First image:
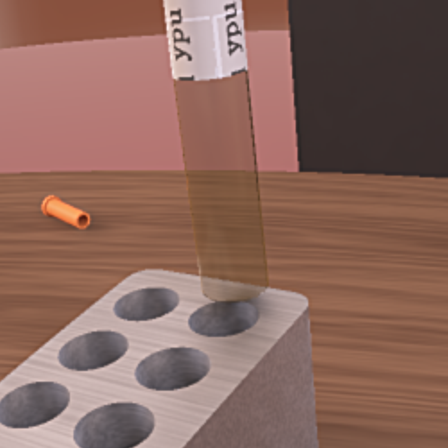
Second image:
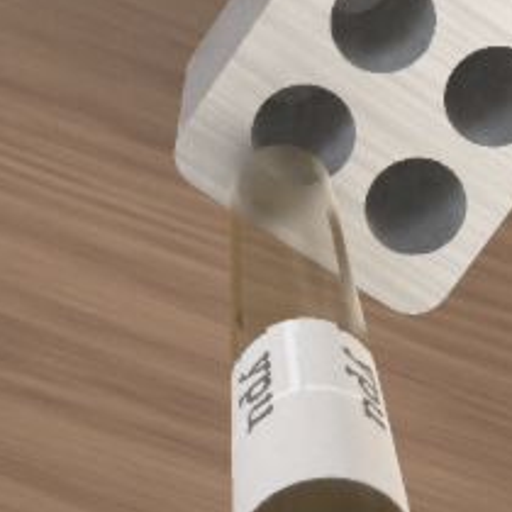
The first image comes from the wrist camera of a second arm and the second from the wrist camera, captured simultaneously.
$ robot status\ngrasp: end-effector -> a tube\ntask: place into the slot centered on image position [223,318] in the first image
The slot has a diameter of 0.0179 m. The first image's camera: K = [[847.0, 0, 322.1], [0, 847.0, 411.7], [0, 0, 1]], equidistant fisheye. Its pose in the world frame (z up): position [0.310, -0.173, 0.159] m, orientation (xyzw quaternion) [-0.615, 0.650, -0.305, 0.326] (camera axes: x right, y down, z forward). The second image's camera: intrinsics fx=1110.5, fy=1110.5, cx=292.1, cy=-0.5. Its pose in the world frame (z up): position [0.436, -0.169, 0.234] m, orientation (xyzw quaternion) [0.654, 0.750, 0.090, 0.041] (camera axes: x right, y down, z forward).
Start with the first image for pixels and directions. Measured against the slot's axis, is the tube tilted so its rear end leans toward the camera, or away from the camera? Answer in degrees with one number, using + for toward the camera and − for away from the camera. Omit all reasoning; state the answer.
-3
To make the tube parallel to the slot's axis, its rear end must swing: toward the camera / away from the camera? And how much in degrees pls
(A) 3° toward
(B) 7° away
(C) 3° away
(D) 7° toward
A
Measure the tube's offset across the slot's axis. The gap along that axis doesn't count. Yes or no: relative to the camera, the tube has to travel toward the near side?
Yes
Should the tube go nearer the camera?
Yes
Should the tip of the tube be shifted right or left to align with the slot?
left
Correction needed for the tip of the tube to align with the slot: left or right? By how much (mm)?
3.9 mm left
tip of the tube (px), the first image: [235, 289]
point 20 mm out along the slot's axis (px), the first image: [214, 246]
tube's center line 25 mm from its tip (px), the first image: [224, 198]
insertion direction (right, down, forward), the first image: [0.05, 0.80, 0.60]
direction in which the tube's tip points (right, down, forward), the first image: [0.06, 0.83, 0.56]
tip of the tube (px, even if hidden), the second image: [280, 190]
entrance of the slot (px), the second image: [303, 134]
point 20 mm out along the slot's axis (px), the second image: [312, 175]
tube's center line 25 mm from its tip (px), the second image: [288, 260]
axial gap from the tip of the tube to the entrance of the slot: 2.8 mm
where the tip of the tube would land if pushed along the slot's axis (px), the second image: [279, 184]
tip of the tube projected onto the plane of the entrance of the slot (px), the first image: [236, 299]
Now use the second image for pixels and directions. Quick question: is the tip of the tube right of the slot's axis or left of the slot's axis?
left
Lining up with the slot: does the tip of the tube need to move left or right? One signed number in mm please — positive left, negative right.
-5.4
